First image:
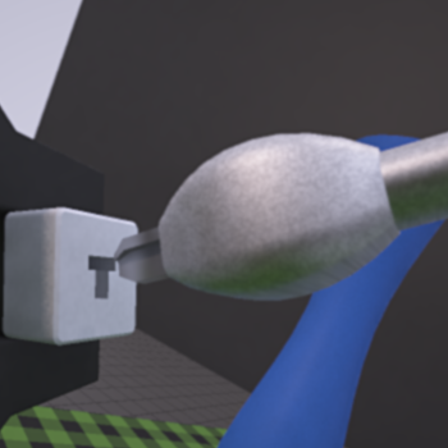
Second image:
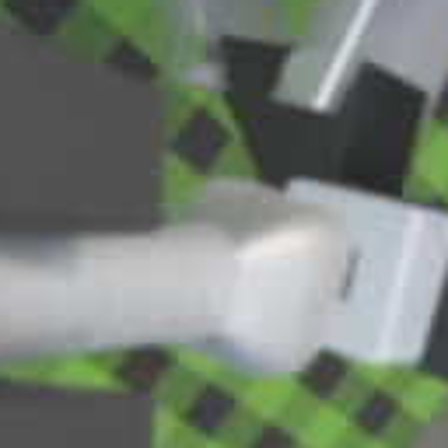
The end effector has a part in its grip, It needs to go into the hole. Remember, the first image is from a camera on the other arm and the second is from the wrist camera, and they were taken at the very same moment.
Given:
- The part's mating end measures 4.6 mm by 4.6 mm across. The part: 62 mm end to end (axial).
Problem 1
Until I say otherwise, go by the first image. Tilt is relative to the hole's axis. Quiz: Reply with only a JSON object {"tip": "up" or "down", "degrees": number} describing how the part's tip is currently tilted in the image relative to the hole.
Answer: {"tip": "down", "degrees": 13}
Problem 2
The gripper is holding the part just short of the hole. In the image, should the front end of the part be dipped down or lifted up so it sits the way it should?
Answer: up
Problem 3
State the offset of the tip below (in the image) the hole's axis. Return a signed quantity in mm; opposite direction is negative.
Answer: -1
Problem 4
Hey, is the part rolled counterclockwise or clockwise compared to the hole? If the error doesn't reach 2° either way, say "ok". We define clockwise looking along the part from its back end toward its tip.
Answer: Clockwise
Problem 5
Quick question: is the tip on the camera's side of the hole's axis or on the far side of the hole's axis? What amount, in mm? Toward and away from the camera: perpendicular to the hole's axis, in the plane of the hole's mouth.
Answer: 0 mm
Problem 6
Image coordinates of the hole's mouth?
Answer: (102, 277)
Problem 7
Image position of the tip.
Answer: (121, 266)
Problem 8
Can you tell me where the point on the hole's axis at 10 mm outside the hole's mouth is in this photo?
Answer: (176, 280)
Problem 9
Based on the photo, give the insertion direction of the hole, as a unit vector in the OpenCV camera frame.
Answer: [-0.82, -0.04, 0.57]
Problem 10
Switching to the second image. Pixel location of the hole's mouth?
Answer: (332, 269)
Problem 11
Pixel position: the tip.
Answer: (327, 270)
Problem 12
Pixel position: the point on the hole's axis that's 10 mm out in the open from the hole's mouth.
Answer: (270, 265)
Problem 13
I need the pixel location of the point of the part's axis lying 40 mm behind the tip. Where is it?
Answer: (98, 290)
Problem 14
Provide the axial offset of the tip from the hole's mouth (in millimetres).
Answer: 3 mm
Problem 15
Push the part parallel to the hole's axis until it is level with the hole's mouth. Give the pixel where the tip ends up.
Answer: (344, 271)
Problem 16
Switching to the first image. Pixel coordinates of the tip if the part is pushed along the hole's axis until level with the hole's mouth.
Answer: (101, 266)
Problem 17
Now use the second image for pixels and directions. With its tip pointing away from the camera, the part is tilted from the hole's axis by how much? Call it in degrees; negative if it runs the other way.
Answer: 13
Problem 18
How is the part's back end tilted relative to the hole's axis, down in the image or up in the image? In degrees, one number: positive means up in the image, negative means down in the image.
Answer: -3
